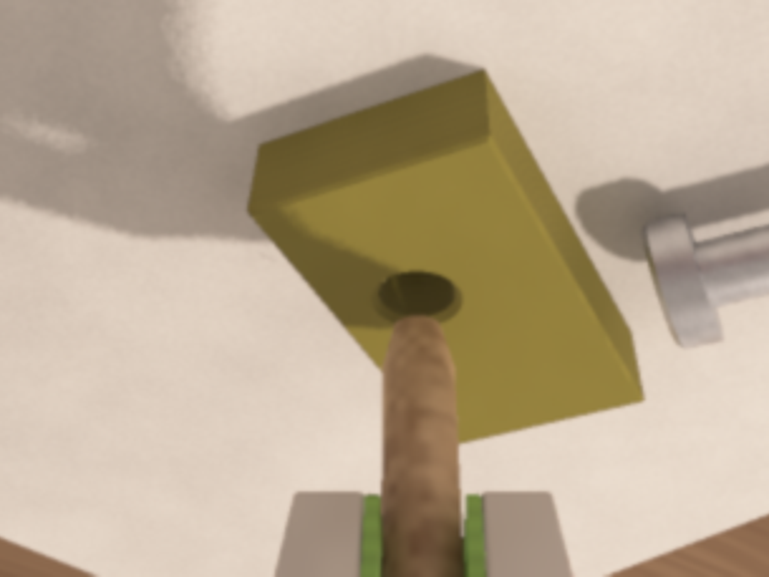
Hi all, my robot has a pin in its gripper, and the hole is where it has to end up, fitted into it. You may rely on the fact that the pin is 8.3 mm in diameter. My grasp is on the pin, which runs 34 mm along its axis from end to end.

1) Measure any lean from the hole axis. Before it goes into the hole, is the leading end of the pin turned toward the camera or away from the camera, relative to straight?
toward
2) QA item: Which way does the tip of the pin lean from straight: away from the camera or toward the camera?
The tip leans 6° toward the camera.
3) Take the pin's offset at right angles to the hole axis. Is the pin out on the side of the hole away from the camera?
Yes
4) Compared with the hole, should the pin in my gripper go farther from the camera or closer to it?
It should go closer to the camera.
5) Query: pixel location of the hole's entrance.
[417, 299]
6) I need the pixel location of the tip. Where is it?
[417, 328]
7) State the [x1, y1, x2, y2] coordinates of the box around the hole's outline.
[378, 275, 455, 323]
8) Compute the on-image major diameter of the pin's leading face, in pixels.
47
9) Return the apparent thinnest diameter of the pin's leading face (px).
23
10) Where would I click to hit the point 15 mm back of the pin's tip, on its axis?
[420, 460]
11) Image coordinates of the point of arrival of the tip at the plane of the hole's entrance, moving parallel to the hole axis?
[417, 311]
